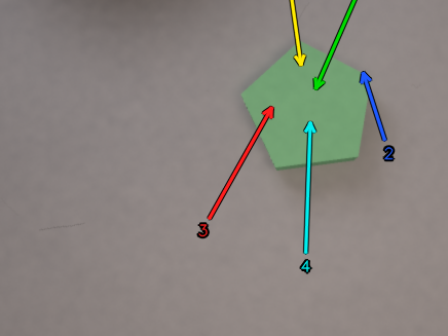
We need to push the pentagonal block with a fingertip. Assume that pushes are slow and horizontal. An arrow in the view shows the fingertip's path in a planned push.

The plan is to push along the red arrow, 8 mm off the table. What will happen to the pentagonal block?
It slides, and turns clockwise by about 25° (seen from above).
